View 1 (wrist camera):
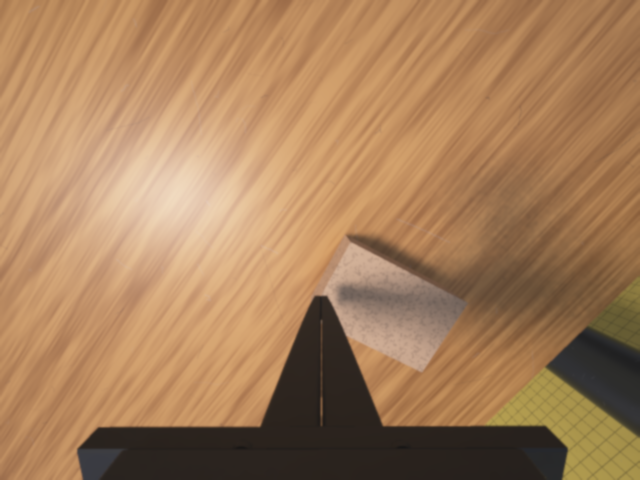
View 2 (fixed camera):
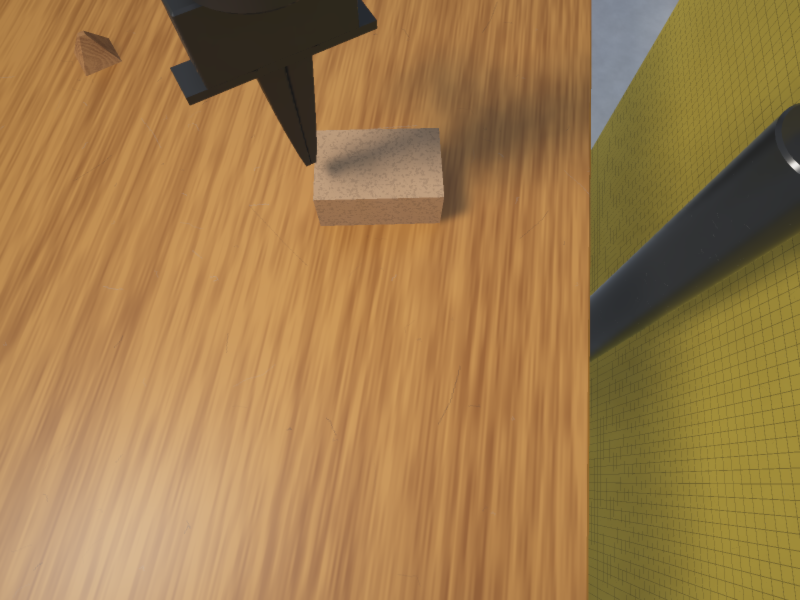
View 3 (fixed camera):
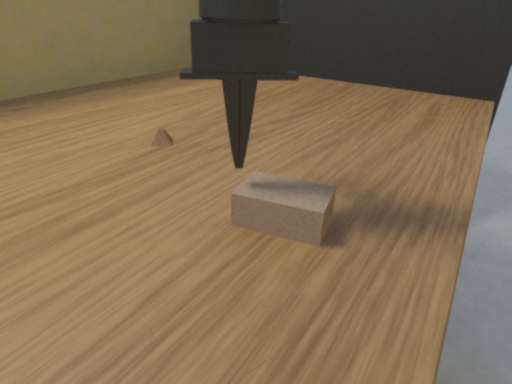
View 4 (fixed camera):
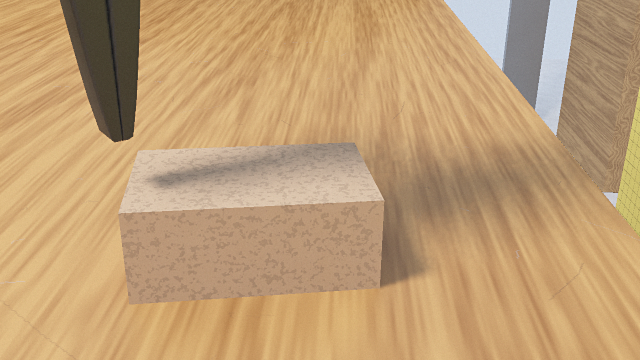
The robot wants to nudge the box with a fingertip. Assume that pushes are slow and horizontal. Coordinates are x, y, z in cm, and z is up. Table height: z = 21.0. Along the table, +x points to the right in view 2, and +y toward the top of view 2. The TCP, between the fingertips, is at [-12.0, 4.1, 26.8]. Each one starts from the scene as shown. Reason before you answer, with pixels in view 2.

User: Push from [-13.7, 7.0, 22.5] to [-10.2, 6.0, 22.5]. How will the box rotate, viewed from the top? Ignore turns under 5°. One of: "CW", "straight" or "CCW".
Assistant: Center of mass: [378, 177]
Path: [297, 161] to [340, 172]
Looking along the push, its line passes 0.1 cm right of the center of mass.
That leaves almost no lever to turn it.
Answer: straight

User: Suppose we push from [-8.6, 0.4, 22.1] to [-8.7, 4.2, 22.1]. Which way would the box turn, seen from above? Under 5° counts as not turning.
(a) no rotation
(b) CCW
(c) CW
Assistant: Center of mass: [378, 177]
Path: [360, 237] to [360, 194]
Looking along the push, its line passes 1.5 cm left of the center of mass.
Pushing on the left turns it clockwise.
Answer: c

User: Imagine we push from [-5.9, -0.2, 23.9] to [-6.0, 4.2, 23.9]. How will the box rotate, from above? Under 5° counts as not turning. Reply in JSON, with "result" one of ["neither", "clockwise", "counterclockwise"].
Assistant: Center of mass: [378, 177]
Path: [396, 233] to [394, 180]
Looking along the push, its line passes 1.2 cm right of the center of mass.
Pushing on the right turns it counterclockwise.
Answer: {"result": "counterclockwise"}

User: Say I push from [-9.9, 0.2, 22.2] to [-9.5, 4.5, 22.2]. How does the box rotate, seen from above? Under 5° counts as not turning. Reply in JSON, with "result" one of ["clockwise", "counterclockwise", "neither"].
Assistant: Center of mass: [378, 177]
Path: [341, 240] to [350, 190]
Looking along the push, its line passes 2.1 cm left of the center of mass.
Pushing on the left turns it clockwise.
Answer: {"result": "clockwise"}

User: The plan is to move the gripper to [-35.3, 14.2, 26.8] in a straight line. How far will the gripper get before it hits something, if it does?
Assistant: Path of the gripper's tip: [307, 158] to [7, 44]
Height above the table: 5.8 cm to 5.8 cm
Nothing is in the way.
Answer: All the way
